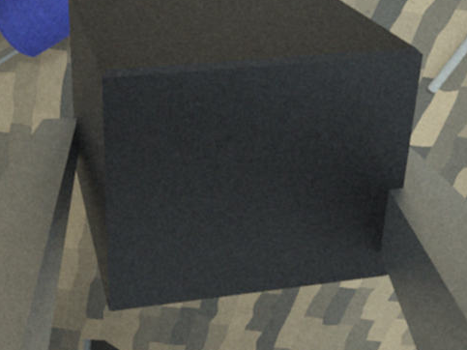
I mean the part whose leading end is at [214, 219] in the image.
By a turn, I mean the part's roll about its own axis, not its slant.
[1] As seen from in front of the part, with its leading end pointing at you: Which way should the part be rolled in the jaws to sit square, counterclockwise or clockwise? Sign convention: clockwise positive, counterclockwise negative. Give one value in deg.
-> -12
